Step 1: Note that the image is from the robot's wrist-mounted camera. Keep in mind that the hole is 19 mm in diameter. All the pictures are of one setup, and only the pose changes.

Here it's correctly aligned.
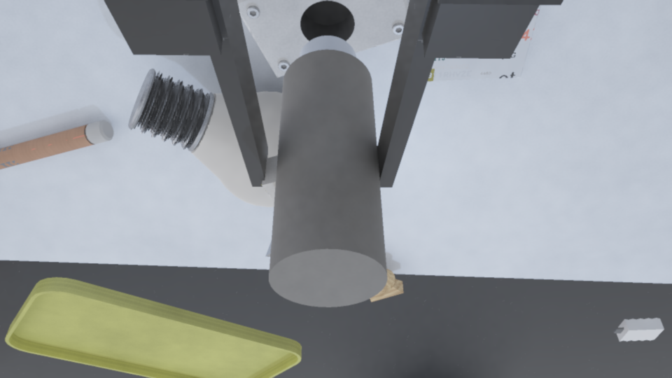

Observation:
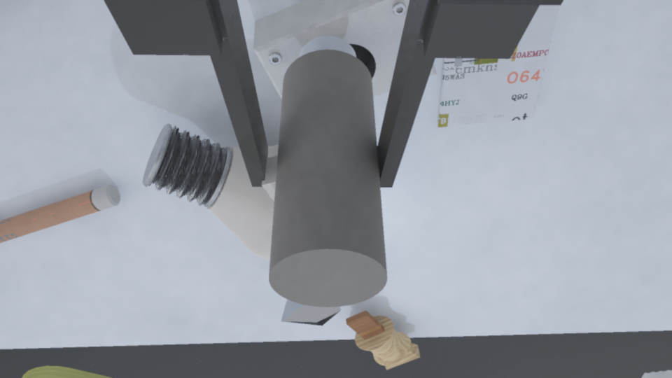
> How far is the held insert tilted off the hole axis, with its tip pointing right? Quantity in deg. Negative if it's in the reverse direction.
5
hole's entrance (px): (348, 68)
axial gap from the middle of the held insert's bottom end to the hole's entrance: 7 mm

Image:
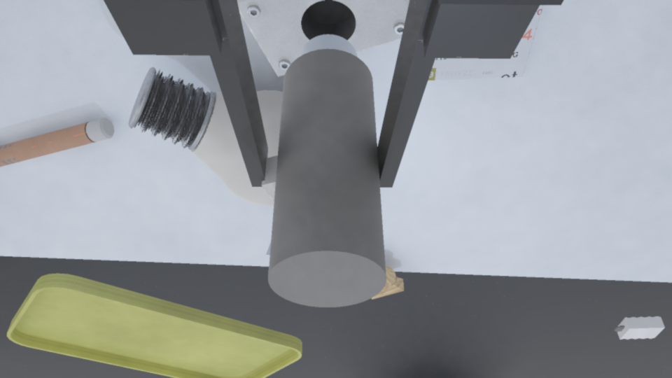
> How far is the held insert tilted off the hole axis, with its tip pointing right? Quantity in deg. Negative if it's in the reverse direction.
0
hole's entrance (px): (328, 24)
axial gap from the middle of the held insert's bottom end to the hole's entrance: 18 mm

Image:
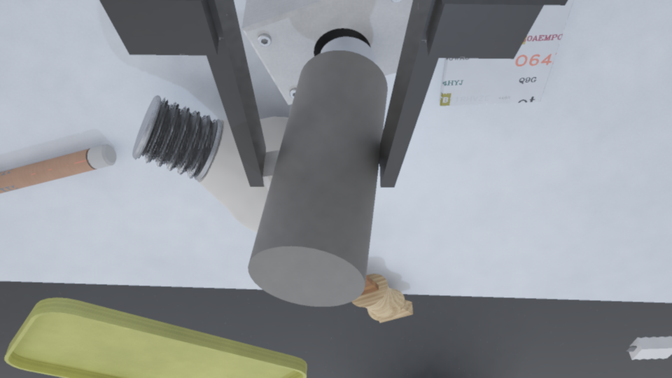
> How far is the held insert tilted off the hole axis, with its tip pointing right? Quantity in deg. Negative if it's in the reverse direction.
8
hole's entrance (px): (342, 52)
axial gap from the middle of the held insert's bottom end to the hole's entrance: 4 mm

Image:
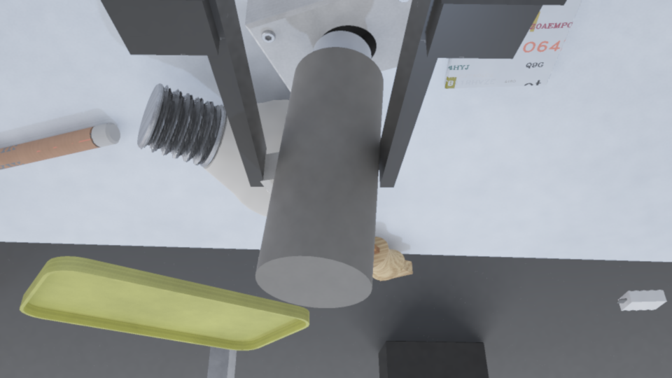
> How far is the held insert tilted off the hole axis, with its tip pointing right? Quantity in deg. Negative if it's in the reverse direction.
5
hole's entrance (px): (347, 47)
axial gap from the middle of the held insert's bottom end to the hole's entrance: 2 mm

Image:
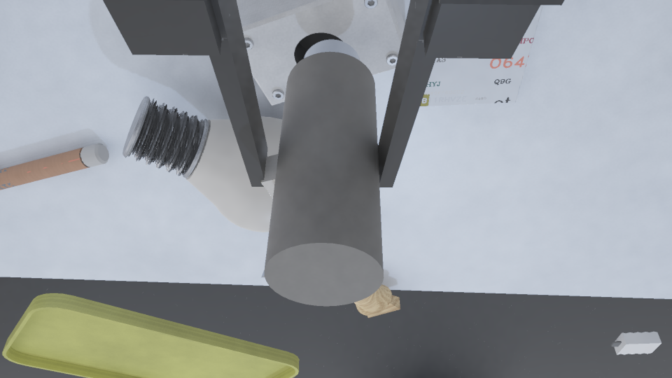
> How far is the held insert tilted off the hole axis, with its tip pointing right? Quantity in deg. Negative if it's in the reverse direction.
2
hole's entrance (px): (321, 55)
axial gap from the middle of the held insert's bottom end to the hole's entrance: 10 mm

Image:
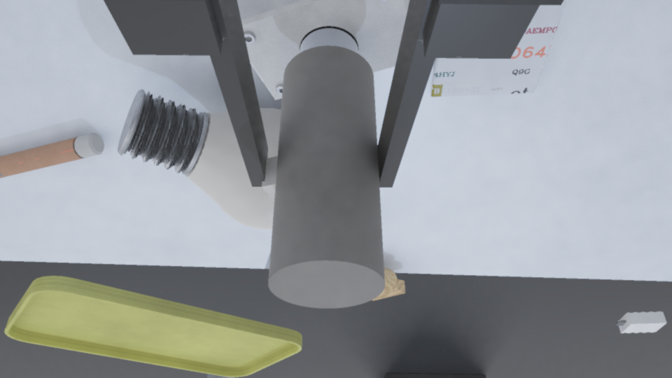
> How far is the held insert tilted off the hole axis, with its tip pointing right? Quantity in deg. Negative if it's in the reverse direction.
1
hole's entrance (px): (329, 49)
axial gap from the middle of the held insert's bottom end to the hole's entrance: 0 mm

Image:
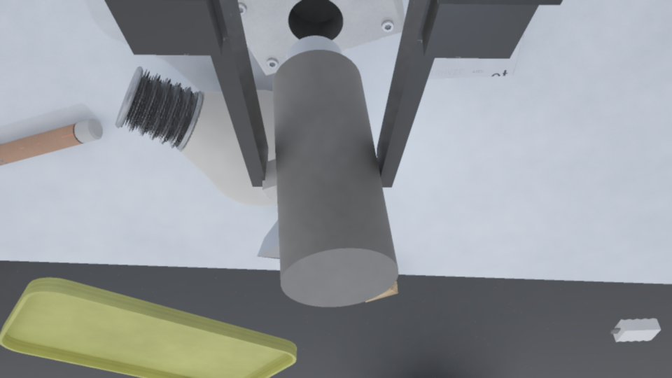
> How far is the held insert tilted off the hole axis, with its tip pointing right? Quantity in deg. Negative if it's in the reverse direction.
-5
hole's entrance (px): (315, 21)
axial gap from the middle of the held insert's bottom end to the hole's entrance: 17 mm
